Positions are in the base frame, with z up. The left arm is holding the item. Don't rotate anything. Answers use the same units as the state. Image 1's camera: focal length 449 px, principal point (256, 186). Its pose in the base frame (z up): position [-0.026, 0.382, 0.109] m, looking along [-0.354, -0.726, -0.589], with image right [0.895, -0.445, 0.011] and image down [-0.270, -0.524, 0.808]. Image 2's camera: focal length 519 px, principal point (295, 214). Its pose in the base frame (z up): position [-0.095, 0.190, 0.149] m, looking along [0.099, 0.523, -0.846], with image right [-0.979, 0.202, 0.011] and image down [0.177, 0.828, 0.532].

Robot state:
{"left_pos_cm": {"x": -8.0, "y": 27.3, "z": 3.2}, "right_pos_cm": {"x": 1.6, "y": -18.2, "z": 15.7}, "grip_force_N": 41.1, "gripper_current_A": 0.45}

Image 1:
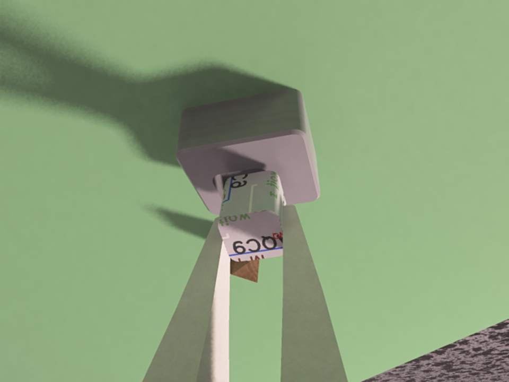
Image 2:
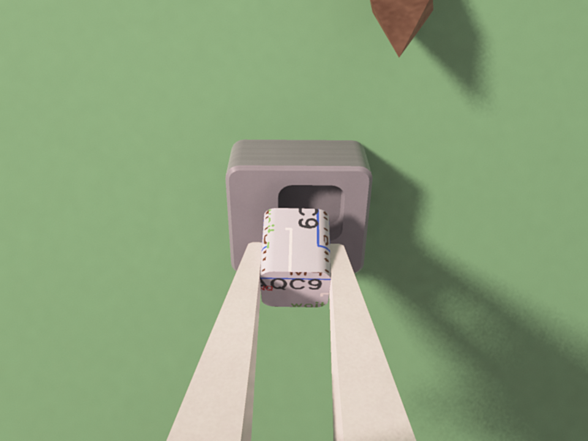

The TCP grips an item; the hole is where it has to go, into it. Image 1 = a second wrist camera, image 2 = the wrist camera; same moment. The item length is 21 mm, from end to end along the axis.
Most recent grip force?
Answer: 41.1 N
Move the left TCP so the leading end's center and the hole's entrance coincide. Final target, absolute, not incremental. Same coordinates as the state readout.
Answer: {"x": -8.5, "y": 27.2, "z": 2.7}
